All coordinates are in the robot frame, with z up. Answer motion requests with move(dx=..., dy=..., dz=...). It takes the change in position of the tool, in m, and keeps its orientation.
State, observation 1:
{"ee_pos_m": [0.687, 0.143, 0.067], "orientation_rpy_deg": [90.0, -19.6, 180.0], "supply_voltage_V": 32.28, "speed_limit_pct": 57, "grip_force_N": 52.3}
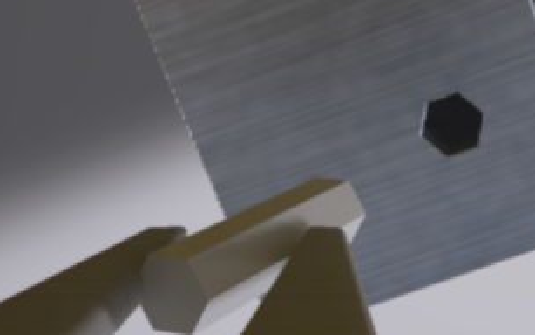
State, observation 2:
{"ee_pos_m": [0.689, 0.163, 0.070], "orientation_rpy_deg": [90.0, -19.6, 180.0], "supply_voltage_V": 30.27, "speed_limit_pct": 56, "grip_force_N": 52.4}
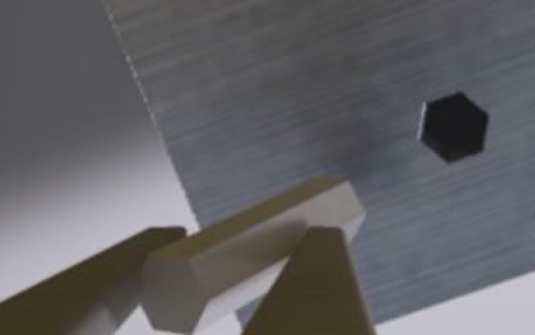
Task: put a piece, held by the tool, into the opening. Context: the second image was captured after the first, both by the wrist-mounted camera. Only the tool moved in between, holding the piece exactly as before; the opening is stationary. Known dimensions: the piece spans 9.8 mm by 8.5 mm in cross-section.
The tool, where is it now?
[0.689, 0.163, 0.070]

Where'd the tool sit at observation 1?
[0.687, 0.143, 0.067]

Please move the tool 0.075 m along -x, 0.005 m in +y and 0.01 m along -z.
move(dx=-0.075, dy=0.005, dz=-0.010)
